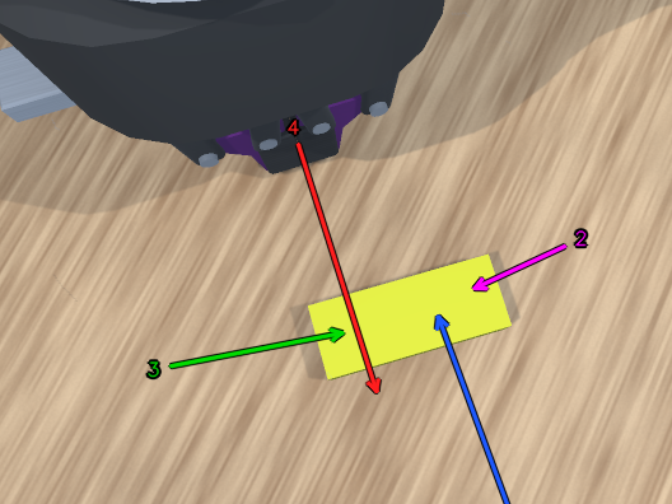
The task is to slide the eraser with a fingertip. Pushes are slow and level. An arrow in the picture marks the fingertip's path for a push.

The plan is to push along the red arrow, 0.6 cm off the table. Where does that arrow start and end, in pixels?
From (298, 144) to (376, 391)

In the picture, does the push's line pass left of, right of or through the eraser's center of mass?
Left of it

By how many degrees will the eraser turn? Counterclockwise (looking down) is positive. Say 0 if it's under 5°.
54
